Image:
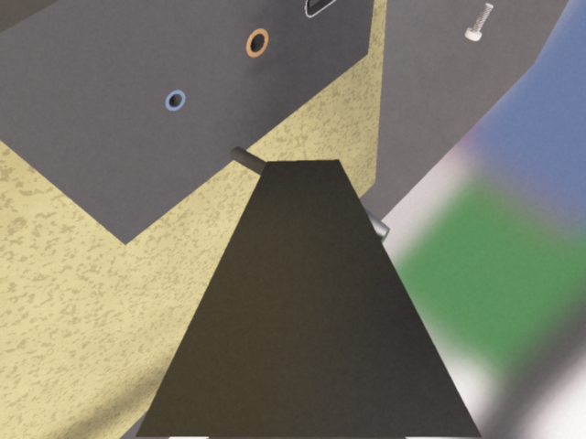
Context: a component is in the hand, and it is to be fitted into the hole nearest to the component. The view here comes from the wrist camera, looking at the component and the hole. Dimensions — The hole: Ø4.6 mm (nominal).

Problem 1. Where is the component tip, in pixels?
(234, 152)
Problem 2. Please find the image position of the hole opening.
(175, 100)
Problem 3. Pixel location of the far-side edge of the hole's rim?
(179, 104)
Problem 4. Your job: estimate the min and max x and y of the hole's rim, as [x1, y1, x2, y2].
[168, 93, 182, 107]
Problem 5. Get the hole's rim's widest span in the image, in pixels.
15 px
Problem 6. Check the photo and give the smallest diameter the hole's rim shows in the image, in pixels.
12 px
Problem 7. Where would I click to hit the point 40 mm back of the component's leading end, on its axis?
(360, 223)
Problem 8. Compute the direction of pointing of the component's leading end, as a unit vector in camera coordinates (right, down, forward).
[-0.80, -0.49, 0.35]
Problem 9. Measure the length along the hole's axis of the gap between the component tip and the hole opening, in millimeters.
27.8 mm
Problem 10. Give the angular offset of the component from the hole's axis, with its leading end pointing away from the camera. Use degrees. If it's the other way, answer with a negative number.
-1
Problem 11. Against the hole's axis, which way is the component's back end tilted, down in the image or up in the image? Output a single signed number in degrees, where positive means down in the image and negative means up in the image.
-10
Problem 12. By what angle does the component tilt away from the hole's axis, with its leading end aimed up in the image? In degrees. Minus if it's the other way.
-10
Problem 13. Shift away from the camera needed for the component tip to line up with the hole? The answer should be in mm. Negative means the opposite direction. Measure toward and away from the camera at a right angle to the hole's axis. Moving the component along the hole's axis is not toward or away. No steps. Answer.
0.1
